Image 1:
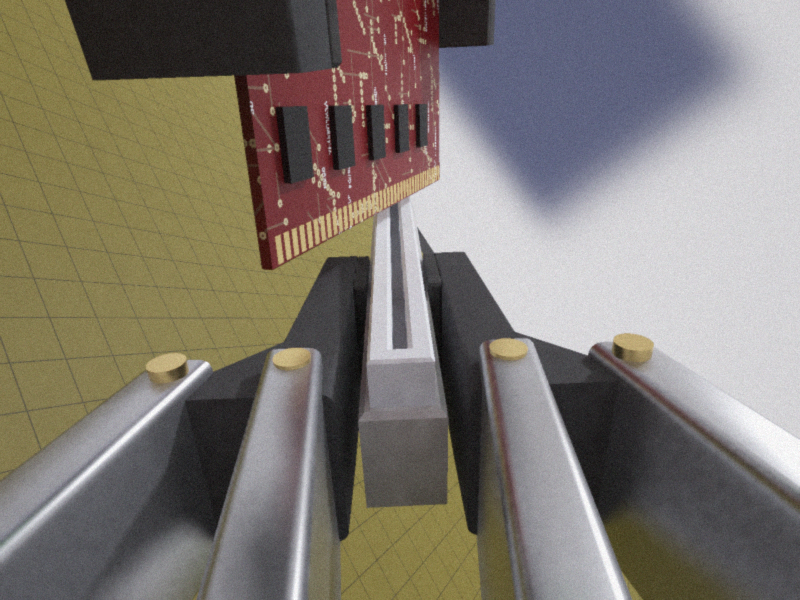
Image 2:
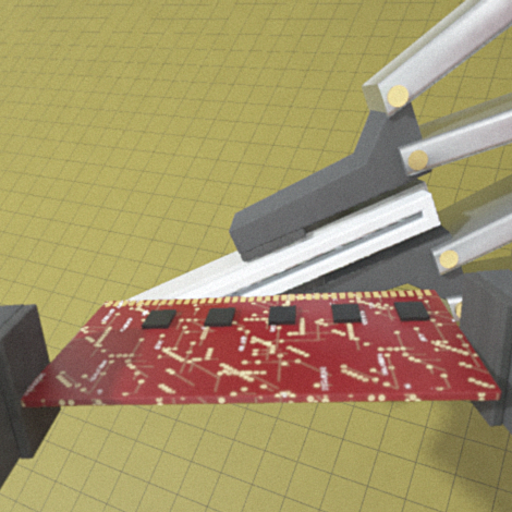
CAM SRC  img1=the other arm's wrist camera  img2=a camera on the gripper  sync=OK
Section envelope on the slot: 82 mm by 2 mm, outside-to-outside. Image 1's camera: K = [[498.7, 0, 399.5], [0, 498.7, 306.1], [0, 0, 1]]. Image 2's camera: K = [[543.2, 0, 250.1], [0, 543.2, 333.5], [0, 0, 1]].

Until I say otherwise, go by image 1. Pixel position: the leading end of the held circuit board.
x=382, y=208

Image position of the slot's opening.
x=395, y=234

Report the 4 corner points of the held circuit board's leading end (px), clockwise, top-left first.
x=270, y=265, x=432, y=181, x=438, y=181, x=280, y=266

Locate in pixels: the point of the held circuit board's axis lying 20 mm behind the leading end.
x=377, y=99

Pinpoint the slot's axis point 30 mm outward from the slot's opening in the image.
x=387, y=65

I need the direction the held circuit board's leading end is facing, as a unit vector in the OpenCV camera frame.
[0.04, 0.93, 0.37]

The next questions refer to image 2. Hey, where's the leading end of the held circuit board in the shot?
x=265, y=298

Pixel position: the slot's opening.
x=269, y=281

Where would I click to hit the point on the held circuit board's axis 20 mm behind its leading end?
x=259, y=331

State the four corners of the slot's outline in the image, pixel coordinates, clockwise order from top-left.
x=130, y=337, x=417, y=213, x=419, y=221, x=134, y=344

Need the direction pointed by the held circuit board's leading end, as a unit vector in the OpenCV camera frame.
[0.08, -0.41, 0.91]

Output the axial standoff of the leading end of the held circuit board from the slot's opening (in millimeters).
4

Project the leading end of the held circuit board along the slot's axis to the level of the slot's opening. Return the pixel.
x=264, y=292

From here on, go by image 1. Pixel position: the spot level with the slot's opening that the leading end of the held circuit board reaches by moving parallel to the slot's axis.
x=384, y=230

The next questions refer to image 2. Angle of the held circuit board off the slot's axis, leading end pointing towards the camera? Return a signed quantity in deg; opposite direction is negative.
1

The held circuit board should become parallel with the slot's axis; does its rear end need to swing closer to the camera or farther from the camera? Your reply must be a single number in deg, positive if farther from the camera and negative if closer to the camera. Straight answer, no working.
-1

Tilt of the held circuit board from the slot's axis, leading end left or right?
right

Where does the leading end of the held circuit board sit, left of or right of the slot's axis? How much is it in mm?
2 mm left

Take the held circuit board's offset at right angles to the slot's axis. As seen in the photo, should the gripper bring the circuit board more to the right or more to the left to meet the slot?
It should bring it more to the right.

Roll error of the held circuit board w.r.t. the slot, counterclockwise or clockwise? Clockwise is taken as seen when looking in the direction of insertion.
clockwise

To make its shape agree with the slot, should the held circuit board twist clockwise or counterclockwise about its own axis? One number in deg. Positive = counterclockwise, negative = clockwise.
20

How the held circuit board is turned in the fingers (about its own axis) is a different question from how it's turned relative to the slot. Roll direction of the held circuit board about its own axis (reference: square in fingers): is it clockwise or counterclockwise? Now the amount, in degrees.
0°

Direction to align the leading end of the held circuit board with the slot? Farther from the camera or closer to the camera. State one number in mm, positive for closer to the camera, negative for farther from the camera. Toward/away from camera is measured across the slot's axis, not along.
3

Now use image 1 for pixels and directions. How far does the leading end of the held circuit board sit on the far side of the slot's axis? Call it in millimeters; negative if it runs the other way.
2

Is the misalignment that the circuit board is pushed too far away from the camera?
Yes
